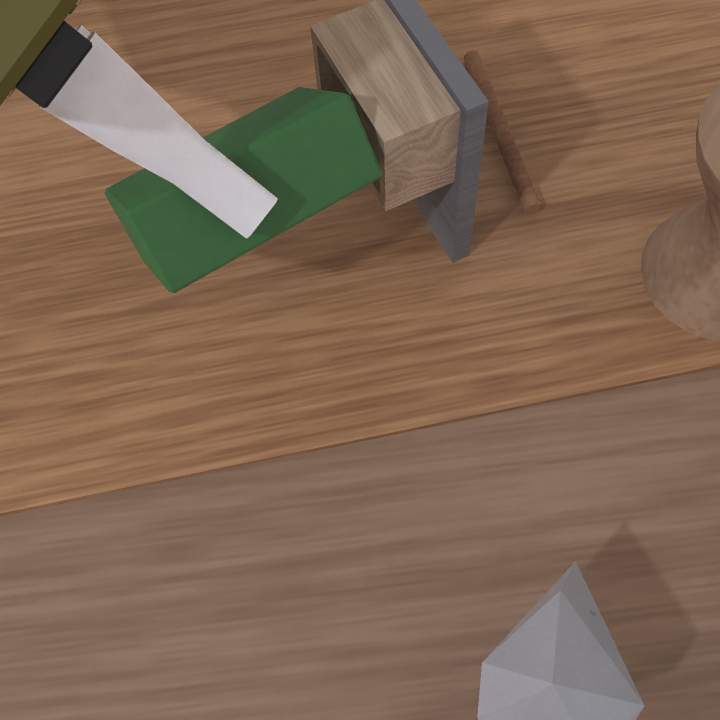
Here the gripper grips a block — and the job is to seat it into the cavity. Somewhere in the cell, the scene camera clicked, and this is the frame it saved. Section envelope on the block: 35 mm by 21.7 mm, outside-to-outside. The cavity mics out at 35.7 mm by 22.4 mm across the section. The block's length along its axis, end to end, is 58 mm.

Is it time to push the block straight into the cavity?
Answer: Not yet. Swing the block's back end 5.7° up in the image and 3.3° away from the camera, pivoting on its tip. Twist it 40.3° clockwise, as seen from its back end. Shift the block 1 mm up in the image and 8 mm away from the camera. Then slide it straight in.
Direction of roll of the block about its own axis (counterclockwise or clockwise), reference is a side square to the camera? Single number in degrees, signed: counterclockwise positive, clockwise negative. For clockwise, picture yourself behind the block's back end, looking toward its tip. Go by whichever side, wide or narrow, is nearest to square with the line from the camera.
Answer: -13.8
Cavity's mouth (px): (348, 120)
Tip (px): (340, 128)
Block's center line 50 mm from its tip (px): (163, 225)
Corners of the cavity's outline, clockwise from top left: (316, 42), (378, 141), (380, 196), (322, 101)
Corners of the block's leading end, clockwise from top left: (302, 88), (349, 95), (382, 172), (333, 157)
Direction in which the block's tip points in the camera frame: [0.84, -0.51, 0.20]
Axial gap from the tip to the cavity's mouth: 5 mm
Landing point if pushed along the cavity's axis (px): (358, 121)
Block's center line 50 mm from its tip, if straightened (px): (153, 206)
